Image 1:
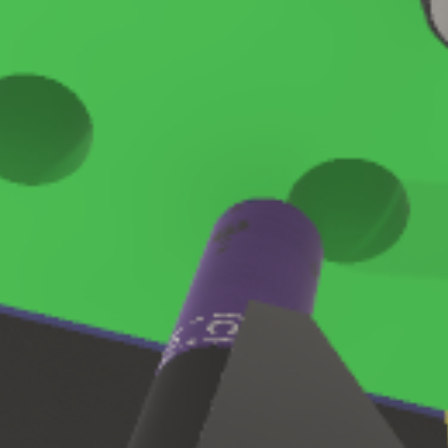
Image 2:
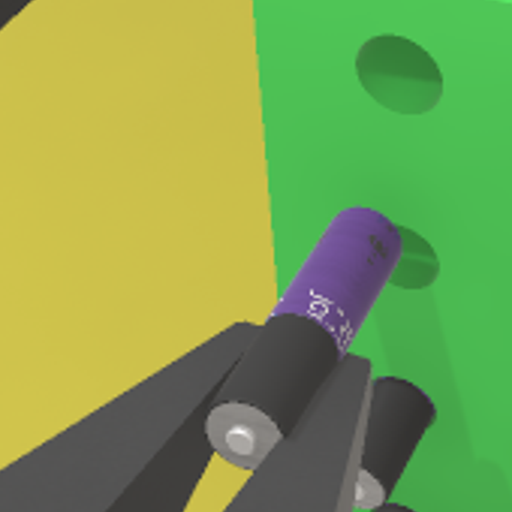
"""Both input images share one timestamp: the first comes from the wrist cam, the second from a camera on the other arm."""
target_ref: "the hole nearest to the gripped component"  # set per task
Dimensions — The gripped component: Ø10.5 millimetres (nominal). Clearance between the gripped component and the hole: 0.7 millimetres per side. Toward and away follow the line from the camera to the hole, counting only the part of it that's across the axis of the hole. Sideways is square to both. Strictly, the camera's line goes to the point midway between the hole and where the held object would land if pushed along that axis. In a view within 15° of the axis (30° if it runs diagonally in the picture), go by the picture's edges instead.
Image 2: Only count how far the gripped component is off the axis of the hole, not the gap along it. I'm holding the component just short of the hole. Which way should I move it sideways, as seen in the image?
Right.
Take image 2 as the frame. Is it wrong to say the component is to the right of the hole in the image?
Yes
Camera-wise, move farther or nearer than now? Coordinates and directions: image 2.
Farther
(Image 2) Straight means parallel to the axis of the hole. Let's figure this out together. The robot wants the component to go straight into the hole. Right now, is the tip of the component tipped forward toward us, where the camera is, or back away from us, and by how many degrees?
Back away from us, 11 degrees.
